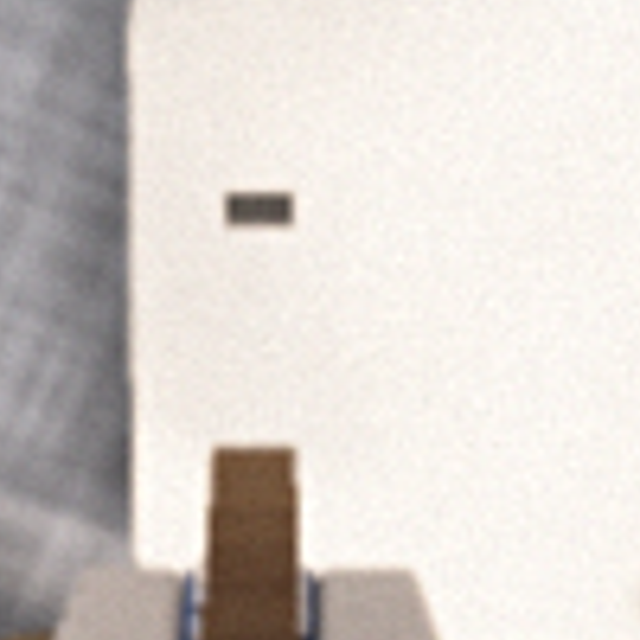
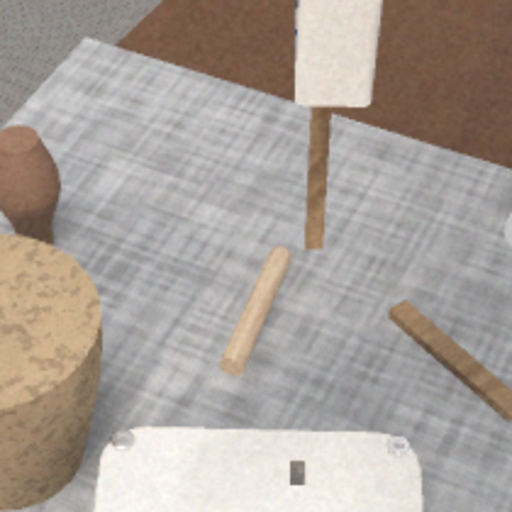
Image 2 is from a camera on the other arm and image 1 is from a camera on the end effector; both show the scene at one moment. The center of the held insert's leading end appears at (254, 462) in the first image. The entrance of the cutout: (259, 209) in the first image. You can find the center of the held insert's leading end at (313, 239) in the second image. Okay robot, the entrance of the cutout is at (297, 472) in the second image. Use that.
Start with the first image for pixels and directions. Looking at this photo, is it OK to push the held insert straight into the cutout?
Yes. It's lined up and straight, so slide it straight in.
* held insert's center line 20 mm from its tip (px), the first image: (252, 556)
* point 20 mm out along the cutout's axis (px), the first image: (258, 259)
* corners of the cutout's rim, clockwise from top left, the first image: (224, 191), (294, 191), (294, 227), (224, 227)
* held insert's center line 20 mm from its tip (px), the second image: (318, 161)
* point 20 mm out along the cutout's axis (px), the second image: (301, 424)
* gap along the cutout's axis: 0.0806 m
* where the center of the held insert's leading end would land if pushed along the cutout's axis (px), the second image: (298, 472)
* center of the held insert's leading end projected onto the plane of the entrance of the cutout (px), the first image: (258, 208)
